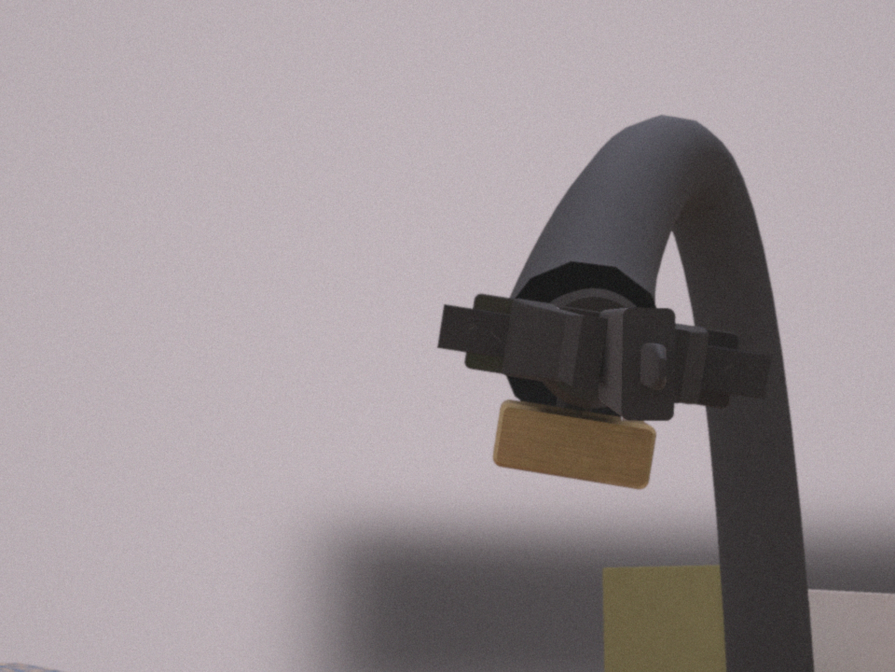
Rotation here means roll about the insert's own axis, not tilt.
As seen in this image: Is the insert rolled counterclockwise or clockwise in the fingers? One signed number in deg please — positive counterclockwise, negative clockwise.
8.2
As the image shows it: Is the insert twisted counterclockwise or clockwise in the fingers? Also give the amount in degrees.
counterclockwise, 8.2°
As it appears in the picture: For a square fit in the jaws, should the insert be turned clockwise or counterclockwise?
clockwise
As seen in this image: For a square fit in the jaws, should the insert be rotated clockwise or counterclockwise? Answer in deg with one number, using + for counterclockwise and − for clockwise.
-8.2
